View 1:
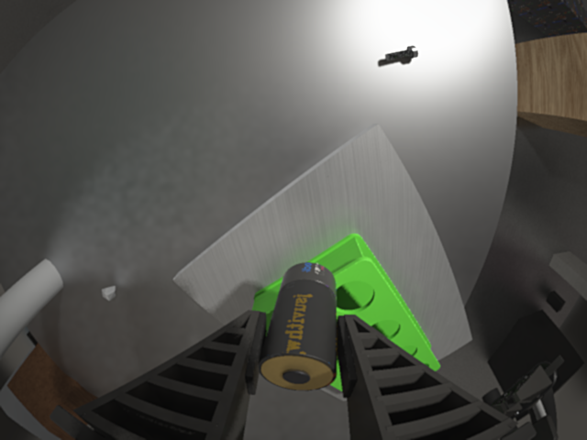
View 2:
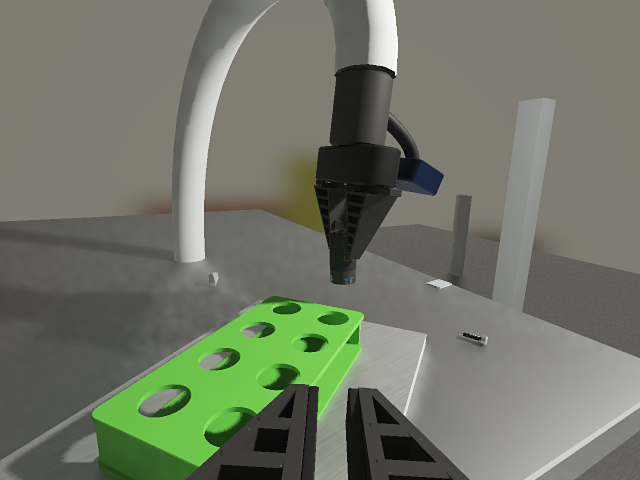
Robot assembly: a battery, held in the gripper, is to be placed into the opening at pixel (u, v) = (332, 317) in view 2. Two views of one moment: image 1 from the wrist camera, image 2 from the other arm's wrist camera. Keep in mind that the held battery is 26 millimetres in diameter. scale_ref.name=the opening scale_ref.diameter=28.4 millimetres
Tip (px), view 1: (308, 284)
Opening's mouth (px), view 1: (353, 298)
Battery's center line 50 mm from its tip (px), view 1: (296, 375)
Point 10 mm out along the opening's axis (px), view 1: (355, 309)
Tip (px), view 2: (343, 281)
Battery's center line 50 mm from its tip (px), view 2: (342, 231)
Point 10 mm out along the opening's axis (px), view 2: (333, 307)
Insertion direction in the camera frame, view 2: [-0.02, 0.98, 0.22]
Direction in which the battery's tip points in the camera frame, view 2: [0.02, 0.99, 0.14]
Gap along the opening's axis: 20 mm
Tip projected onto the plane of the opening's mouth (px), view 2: (342, 300)
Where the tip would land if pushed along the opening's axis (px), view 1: (308, 261)
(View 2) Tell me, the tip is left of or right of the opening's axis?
Right
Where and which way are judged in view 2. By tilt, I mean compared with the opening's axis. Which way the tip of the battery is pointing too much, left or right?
It points too much to the right.
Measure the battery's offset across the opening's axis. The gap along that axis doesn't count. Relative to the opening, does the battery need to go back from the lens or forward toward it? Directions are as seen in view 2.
Forward toward the lens, 40 mm.
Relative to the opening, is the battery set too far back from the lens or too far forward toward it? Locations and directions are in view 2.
Too far back from the lens, 40 mm.
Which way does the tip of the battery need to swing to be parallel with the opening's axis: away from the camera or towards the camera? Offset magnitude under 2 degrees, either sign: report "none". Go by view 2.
Away
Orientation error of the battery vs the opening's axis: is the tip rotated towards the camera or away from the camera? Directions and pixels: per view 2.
Towards
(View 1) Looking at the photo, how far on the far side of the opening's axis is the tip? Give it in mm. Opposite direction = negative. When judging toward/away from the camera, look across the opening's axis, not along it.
-34
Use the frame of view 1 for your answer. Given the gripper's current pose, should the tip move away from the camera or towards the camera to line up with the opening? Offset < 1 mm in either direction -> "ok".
Away
